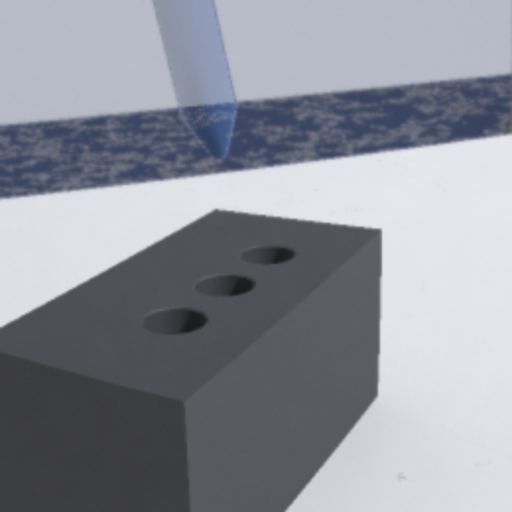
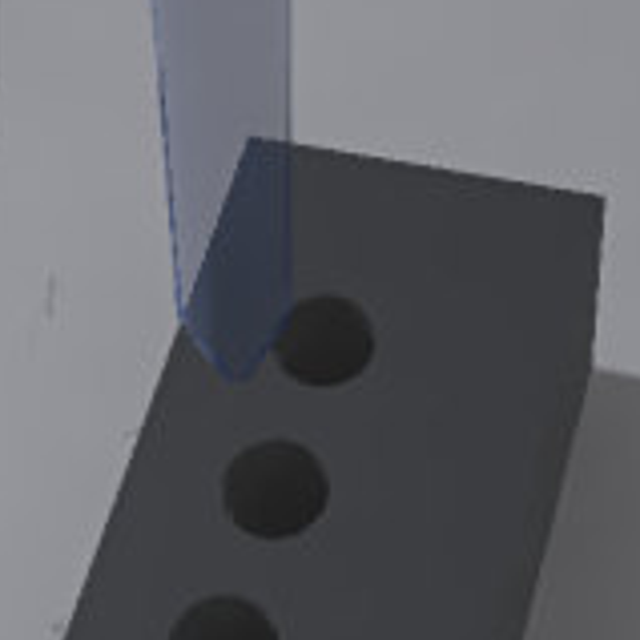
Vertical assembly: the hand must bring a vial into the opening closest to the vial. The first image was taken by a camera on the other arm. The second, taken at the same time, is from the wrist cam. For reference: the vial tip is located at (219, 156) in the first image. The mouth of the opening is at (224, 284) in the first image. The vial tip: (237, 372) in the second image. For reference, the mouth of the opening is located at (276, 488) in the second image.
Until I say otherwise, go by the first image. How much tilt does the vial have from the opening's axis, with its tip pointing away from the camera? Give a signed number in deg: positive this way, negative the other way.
11.5
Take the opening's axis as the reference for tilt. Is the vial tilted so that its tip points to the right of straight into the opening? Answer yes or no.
yes
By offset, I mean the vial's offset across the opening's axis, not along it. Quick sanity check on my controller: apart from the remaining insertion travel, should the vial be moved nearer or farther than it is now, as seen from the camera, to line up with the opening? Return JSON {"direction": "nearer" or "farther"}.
{"direction": "farther"}
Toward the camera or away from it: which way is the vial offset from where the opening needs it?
Toward
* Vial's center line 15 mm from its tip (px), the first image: (197, 62)
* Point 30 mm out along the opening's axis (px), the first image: (217, 92)
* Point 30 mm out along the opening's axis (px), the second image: (217, 322)
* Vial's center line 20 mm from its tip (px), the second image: (228, 176)
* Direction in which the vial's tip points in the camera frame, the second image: [0.04, 0.63, 0.77]
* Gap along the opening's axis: 21 mm
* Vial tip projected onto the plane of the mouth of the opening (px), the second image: (275, 479)
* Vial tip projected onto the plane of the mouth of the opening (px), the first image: (224, 286)
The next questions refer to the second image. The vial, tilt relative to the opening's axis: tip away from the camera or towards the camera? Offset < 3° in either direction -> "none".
Towards
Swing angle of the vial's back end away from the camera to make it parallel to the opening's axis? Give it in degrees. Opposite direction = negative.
-10.5
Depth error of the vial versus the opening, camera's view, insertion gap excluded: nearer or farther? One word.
farther
